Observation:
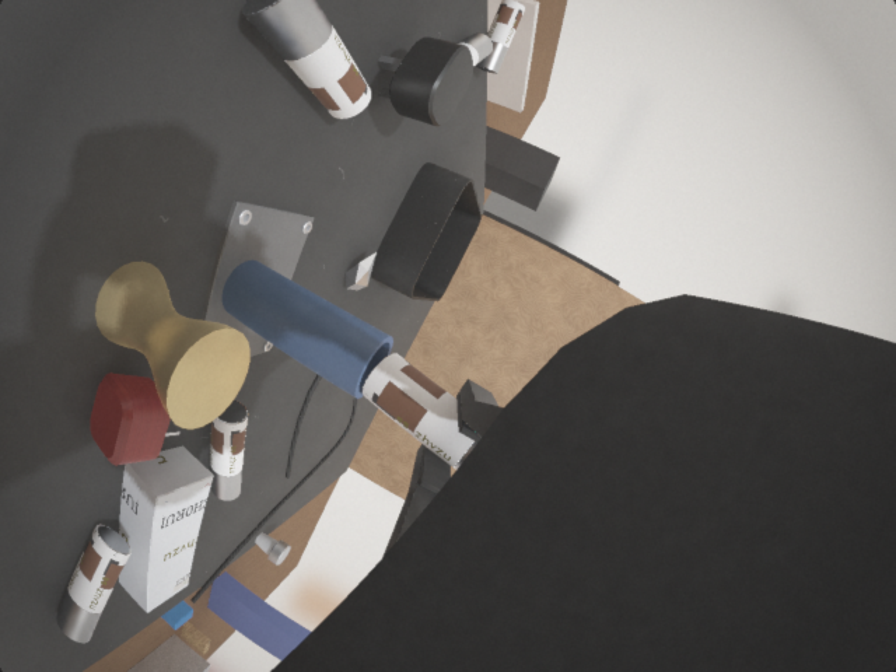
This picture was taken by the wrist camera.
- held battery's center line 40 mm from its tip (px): [462, 439]
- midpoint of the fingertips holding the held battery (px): [453, 423]
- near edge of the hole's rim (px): [368, 363]
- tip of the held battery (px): [380, 374]
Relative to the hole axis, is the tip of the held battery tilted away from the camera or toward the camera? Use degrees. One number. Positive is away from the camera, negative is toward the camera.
+6
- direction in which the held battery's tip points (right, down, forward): [-0.79, -0.56, 0.24]
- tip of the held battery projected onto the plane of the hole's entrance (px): [373, 370]
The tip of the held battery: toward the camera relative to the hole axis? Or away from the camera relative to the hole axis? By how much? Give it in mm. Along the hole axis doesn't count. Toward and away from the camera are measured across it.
Hard to tell from this view: somewhere between 5.0 mm toward and 5.0 mm away. I'd look again from closer, or from another side.
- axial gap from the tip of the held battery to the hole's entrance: 3.3 mm
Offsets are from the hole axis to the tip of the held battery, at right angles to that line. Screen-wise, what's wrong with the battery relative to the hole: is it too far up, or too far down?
It's too far down on the screen.
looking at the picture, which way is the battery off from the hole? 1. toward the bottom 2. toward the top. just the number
1
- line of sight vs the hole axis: 76°
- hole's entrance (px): [374, 367]
